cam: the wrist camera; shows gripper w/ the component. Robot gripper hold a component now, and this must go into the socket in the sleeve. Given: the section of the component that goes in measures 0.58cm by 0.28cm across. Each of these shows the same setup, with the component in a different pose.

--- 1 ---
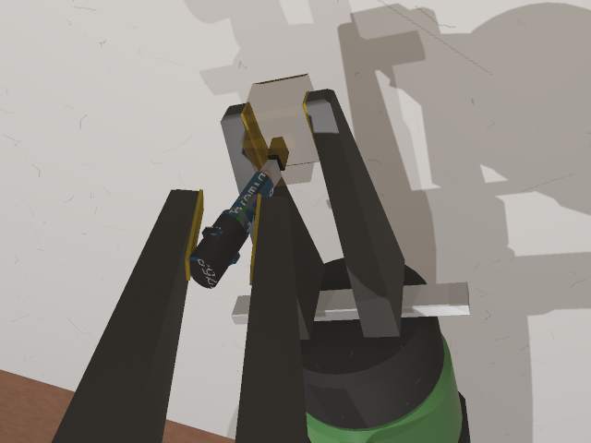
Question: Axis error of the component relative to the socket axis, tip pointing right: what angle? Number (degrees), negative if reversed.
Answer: 14

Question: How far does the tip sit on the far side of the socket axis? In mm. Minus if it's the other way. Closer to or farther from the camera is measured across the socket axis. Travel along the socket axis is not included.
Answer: -0.2

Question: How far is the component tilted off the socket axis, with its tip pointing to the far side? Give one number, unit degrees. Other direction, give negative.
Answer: 2
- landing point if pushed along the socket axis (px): (276, 162)

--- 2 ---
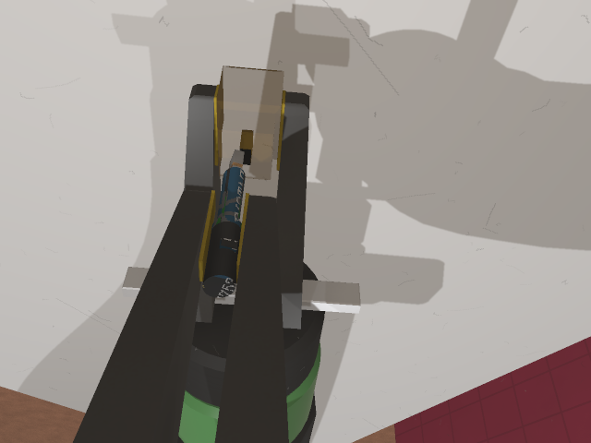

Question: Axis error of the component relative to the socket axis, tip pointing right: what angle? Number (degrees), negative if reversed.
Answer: 0

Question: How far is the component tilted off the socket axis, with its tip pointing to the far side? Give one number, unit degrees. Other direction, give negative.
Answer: 0
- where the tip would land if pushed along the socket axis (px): (236, 156)

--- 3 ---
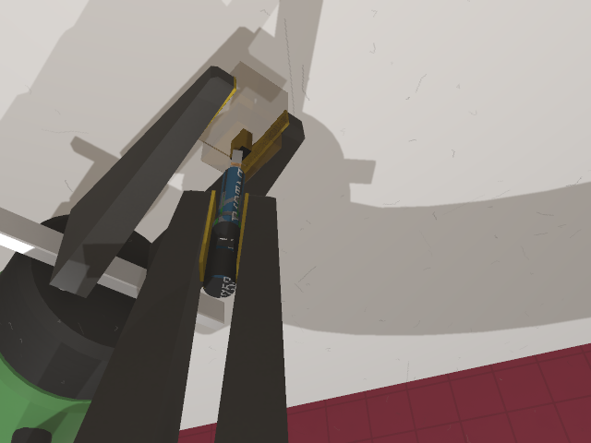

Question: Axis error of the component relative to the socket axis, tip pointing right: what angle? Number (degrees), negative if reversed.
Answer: 2

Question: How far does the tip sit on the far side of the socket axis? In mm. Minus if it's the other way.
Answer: -0.7

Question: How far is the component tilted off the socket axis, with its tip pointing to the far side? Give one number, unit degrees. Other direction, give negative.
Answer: -4
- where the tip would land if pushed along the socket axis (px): (237, 152)
